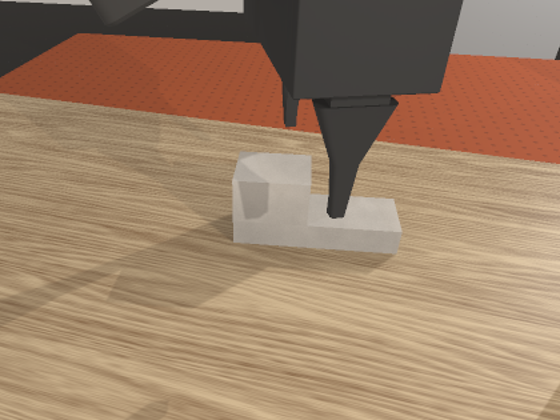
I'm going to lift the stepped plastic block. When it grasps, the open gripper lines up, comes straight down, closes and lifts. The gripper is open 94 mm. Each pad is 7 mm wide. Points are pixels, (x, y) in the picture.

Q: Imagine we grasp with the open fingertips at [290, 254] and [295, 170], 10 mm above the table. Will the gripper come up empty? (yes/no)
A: no
